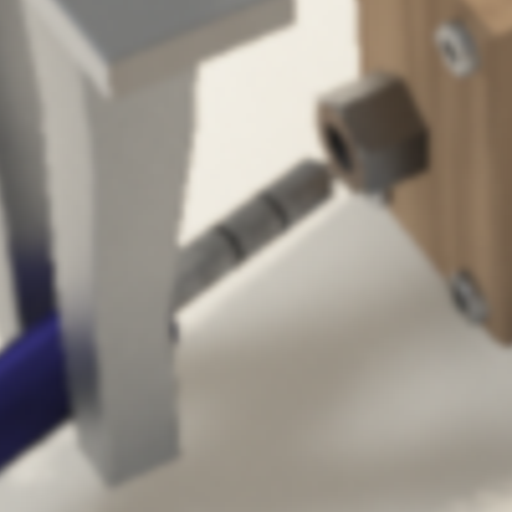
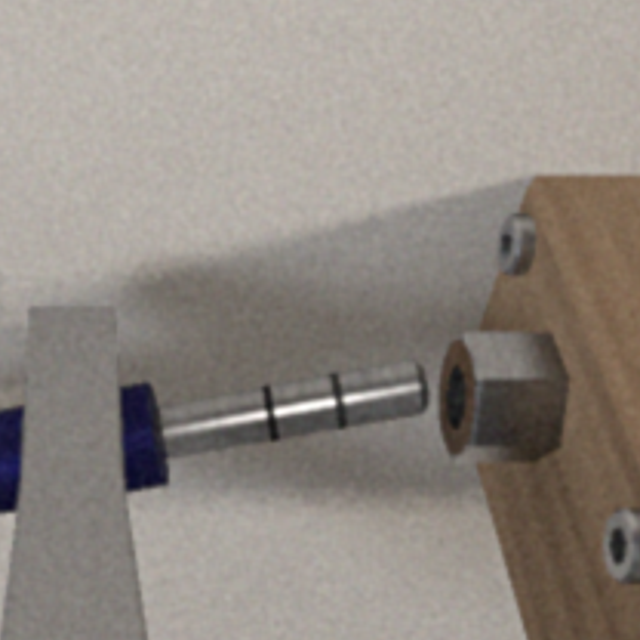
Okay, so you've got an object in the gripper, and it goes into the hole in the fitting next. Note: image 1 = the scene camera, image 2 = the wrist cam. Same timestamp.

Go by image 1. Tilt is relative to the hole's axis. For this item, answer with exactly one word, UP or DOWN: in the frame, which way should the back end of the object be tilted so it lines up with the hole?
UP
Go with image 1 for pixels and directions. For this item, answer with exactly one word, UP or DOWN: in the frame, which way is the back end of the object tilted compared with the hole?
DOWN
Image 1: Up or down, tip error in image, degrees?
Up 11.3°
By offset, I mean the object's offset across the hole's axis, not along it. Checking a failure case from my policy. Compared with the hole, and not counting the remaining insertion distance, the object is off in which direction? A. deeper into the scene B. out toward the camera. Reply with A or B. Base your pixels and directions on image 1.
A
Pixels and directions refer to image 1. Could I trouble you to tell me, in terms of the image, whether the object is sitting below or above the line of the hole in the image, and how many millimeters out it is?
Below, 2.3 mm
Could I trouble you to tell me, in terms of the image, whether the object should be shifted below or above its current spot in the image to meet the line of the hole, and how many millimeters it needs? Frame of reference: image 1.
Above, 2.3 mm
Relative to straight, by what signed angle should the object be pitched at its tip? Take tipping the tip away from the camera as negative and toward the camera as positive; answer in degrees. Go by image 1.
+10.2°
